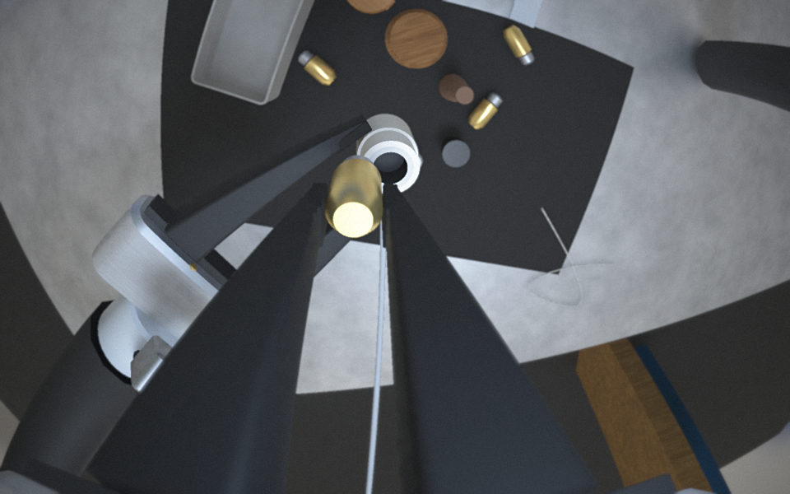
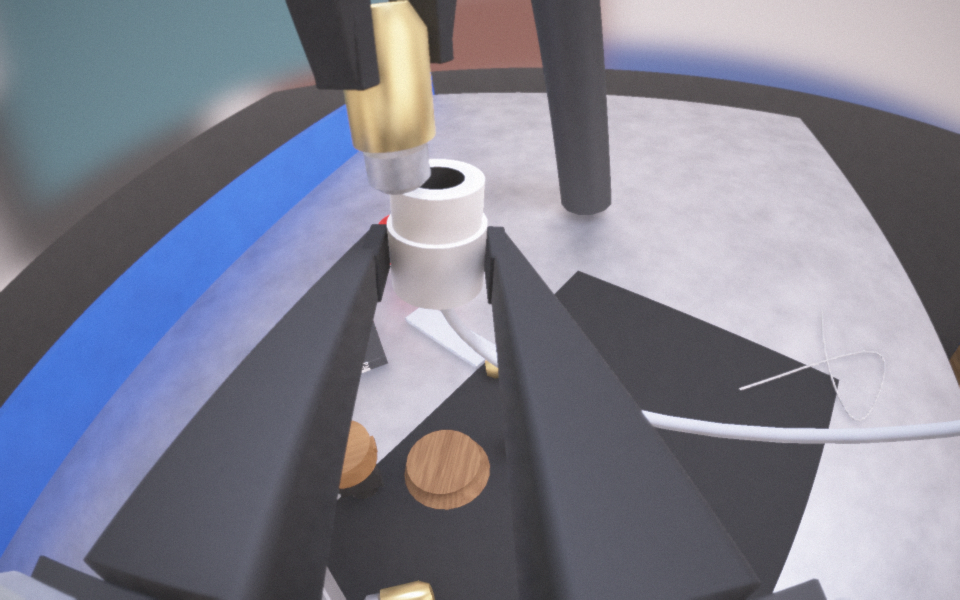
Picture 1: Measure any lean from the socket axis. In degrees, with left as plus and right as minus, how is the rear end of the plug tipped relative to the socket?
+2°
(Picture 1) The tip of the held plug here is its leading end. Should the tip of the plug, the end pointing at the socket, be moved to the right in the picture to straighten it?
No
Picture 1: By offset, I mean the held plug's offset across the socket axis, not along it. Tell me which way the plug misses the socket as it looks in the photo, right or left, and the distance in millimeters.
Left, 15 millimeters
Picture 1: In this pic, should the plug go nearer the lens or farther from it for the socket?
Farther
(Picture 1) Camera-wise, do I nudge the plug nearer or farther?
farther
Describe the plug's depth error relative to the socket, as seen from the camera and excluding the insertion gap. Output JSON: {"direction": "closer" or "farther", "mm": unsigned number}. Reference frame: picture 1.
{"direction": "closer", "mm": 3}
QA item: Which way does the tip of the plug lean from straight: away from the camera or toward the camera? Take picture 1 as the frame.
The tip leans 4° away from the camera.
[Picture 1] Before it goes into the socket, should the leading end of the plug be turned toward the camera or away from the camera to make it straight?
toward
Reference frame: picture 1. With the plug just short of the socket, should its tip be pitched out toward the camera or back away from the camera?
Out toward the camera
